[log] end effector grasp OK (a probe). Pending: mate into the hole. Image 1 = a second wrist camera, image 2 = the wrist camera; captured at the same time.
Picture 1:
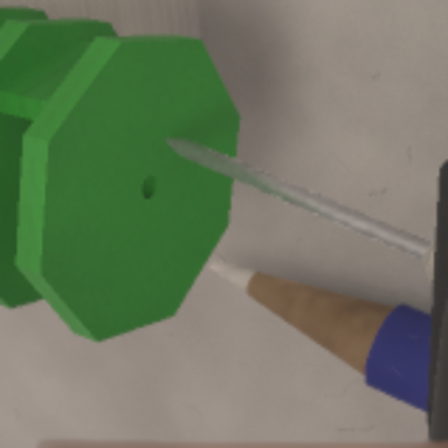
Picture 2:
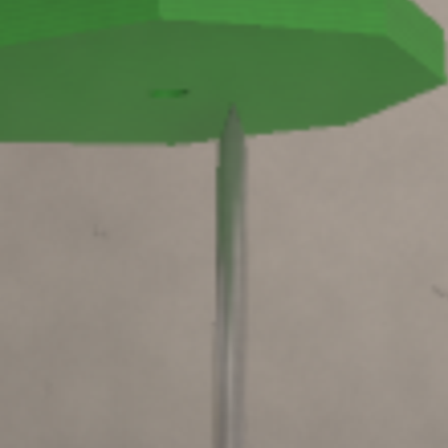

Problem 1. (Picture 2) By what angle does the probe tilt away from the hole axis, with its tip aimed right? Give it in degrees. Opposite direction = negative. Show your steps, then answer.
Tip at (233, 105)
20 mm back along its center line: (230, 373)
If it were straight, that would be at (245, 378)
The difference has a component of 16.0 px left
At about 14.19 px/mm, that's 16.0 / 14.19 = 1.1 mm
Its rear end leans asin(1.1 / 20) = 3° that way, so its tip points right
Answer: 3
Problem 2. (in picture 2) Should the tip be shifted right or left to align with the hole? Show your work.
Tip at (233, 105), hole at (168, 93)
Gap along the axis ≈ 0.2 mm
Pushed straight in, it lands at (233, 102)
Its miss has a component of 64.1 px right
Scale that way ≈ 14.16 px/mm
Offset = 64.1 / 14.16 = 4.5 mm
Answer: Left
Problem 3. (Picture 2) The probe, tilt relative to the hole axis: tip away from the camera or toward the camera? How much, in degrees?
8° away
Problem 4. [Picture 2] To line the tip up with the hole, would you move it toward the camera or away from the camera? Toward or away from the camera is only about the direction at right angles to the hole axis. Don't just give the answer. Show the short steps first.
Picture 2: tip at (233, 105), hole at (168, 93)
Picture 1: tip at (165, 139), hole at (149, 187)
Let g be the gap along the axis, d the offset away from picture 2's camera, and s the offset to the right in picture 2
s ≈ 4.5 mm
In picture 2 it looks 1.1 mm out along the axis: 0.97 g + 0.22 d = 1.1
In picture 1 it looks -6.1 mm across the axis (down is positive): -0.63 d - 0.77 s = -6.1
Solving: g = 0.2 mm, d = 4.2 mm
Answer: Toward
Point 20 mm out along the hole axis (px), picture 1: (285, 224)
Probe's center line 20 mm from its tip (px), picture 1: (288, 192)
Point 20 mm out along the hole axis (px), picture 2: (180, 375)
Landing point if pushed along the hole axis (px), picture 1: (164, 139)
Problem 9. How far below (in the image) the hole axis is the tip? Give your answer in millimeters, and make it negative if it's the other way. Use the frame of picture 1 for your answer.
-6.1
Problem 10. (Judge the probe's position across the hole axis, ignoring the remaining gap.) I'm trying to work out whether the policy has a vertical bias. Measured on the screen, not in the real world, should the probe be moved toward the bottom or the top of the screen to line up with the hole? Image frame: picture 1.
Bottom
